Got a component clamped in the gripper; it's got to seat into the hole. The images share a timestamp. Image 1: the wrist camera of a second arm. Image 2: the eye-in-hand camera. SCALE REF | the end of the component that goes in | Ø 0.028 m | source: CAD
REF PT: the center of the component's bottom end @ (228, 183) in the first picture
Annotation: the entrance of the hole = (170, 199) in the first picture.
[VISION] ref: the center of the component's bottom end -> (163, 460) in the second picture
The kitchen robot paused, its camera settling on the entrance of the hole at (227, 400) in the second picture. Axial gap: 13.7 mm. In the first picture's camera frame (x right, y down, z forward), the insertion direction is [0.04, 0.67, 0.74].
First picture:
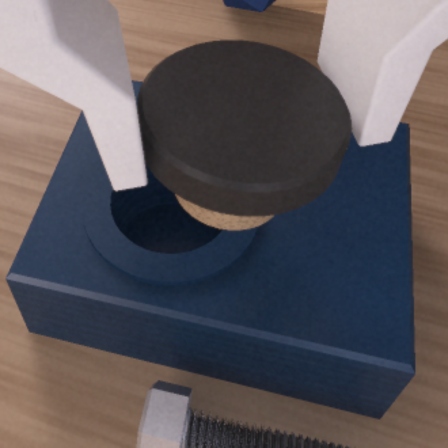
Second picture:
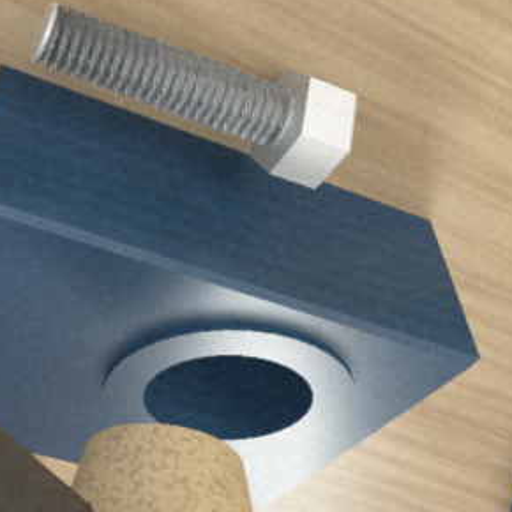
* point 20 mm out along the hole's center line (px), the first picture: (169, 144)
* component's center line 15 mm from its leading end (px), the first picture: (238, 134)
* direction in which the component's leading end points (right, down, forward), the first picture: [-0.03, 0.70, 0.72]
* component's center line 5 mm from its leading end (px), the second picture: (160, 496)
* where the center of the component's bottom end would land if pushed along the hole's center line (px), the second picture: (162, 374)
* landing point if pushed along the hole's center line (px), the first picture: (225, 219)
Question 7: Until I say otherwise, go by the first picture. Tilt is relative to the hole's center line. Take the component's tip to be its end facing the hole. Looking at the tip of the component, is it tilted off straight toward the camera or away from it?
Toward
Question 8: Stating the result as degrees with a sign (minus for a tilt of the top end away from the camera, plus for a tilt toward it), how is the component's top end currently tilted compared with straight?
-2.5°
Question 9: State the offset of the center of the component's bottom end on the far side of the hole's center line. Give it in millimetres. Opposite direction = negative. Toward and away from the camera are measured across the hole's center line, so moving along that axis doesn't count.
-4.5
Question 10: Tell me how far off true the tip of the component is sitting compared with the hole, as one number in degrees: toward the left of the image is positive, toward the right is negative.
3.7°
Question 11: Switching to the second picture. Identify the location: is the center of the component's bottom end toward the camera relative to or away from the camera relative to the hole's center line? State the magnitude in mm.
8.4 mm toward
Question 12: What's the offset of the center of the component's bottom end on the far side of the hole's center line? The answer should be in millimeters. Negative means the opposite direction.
-8.4
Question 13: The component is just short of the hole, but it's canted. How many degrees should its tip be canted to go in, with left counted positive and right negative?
+4.3°
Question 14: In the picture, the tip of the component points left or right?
right
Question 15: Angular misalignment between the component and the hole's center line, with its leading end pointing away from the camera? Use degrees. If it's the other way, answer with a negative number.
-1.2
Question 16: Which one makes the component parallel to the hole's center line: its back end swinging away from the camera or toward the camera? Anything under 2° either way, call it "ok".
ok
